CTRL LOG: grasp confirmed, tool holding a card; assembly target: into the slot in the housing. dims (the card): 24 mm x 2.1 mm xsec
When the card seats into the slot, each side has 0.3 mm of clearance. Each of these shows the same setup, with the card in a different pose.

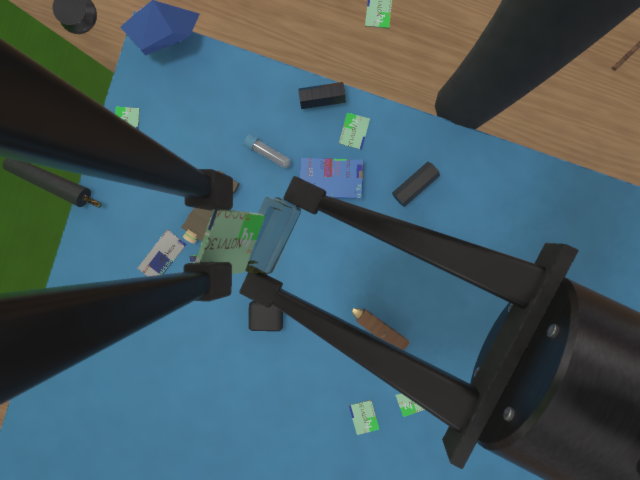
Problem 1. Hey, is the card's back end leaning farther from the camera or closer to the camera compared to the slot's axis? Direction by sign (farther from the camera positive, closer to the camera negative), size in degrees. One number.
8.9
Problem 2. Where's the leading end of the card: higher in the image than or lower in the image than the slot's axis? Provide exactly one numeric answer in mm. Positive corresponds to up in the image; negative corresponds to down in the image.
-3.2
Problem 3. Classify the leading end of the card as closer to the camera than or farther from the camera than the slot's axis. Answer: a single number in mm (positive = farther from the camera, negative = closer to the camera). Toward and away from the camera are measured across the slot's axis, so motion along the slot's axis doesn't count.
1.1
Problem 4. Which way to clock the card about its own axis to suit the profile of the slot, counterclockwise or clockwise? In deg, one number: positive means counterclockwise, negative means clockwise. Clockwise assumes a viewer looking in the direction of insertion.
-3.3

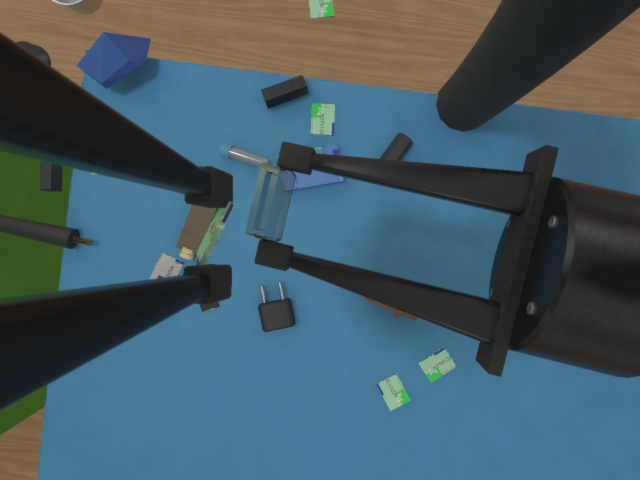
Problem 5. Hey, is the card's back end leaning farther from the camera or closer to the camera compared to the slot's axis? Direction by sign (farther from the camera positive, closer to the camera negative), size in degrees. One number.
-26.0
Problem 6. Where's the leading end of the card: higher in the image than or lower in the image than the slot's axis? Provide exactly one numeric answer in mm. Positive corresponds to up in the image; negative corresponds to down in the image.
-13.6
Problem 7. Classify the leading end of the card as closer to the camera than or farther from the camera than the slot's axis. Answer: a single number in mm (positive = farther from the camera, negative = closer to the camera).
13.3
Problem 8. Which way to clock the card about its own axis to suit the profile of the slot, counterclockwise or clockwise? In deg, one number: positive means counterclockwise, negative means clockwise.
13.8

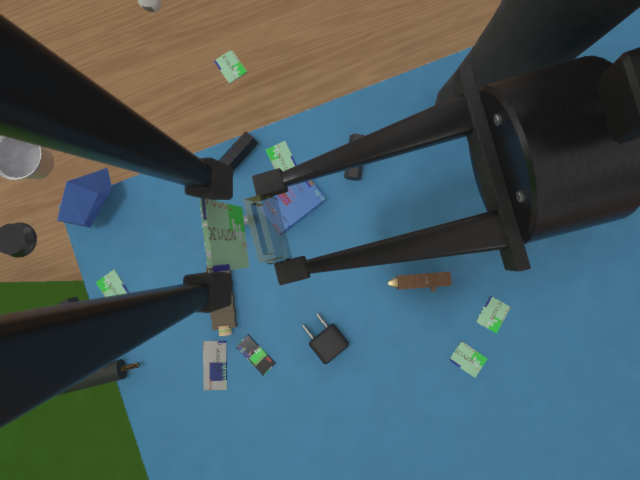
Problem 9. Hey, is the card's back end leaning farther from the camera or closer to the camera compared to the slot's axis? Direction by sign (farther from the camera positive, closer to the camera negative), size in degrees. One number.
0.0
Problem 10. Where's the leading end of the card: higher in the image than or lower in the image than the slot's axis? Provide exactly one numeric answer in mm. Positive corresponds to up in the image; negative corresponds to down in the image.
-4.4
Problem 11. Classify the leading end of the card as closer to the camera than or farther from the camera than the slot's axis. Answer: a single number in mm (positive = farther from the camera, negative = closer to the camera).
-4.0
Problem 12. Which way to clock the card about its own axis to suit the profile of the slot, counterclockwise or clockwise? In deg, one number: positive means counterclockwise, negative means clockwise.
7.7

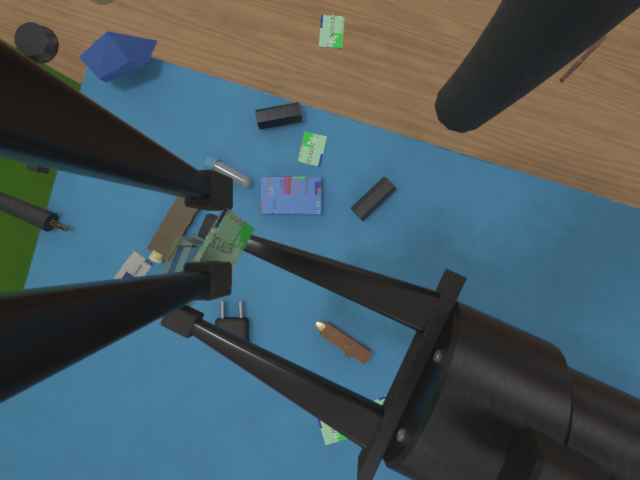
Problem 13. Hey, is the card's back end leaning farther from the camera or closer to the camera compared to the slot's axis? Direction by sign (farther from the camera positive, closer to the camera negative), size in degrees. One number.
-5.3
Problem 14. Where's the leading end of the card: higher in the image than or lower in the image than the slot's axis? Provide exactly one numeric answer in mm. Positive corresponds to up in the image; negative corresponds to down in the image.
5.0
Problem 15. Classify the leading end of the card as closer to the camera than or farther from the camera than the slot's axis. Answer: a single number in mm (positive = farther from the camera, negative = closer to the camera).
-33.9
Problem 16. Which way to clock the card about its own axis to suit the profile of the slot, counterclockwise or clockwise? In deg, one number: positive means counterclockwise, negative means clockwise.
2.7

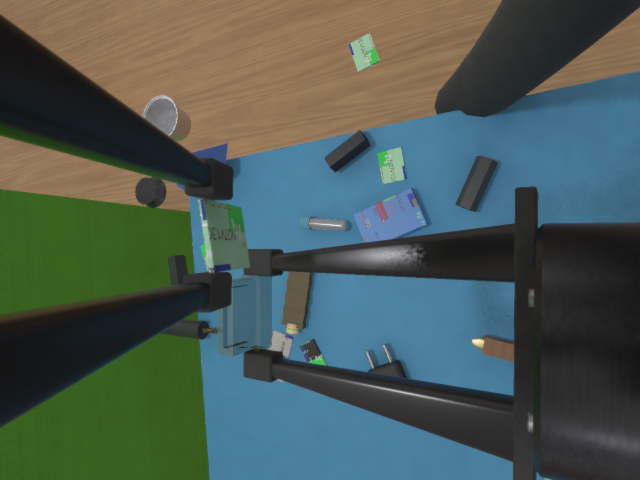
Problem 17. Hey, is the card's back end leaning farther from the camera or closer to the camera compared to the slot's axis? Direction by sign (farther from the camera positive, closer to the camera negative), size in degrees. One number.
-21.9
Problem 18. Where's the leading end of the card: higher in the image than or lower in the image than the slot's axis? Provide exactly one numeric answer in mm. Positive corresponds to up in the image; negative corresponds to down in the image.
31.3
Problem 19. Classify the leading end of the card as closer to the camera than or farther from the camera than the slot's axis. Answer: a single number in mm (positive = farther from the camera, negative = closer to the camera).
-15.4
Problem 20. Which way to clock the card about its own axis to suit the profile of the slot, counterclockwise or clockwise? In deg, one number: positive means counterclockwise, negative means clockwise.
-9.6

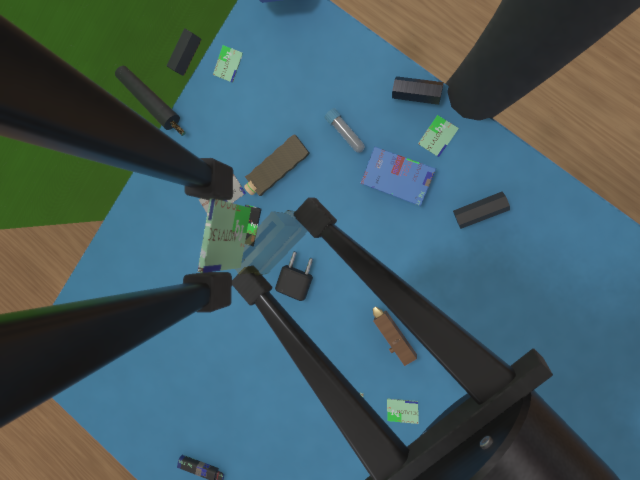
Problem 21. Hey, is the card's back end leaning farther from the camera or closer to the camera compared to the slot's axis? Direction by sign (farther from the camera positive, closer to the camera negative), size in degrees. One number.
-10.6
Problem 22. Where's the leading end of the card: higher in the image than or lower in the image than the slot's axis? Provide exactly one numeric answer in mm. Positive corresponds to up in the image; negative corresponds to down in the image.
2.4
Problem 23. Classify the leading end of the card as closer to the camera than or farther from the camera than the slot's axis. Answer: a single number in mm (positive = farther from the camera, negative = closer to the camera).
-1.7
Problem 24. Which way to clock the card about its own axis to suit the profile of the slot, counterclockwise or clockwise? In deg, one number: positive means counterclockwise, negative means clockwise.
-36.0

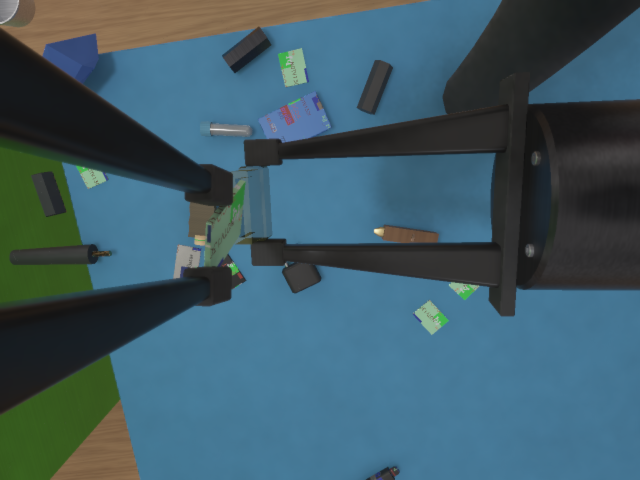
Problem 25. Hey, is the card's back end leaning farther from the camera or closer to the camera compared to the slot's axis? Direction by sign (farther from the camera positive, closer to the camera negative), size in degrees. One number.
6.9
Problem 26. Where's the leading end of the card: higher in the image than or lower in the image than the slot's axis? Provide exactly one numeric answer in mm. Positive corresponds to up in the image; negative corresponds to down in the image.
0.3
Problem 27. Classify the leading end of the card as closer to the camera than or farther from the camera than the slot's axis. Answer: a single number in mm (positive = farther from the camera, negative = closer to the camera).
-5.0
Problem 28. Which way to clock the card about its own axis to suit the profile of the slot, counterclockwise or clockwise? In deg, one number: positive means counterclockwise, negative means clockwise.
16.8

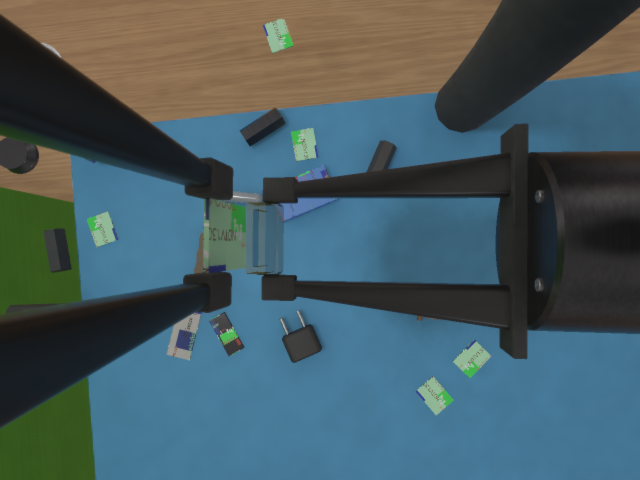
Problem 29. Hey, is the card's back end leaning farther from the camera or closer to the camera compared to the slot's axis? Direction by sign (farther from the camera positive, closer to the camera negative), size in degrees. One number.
0.0
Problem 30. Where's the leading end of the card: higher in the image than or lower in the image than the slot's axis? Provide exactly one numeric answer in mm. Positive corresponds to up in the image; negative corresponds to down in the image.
0.0
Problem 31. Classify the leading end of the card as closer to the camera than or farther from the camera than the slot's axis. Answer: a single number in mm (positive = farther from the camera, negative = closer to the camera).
0.0
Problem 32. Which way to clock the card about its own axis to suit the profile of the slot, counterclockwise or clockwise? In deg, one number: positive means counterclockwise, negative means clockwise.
0.0
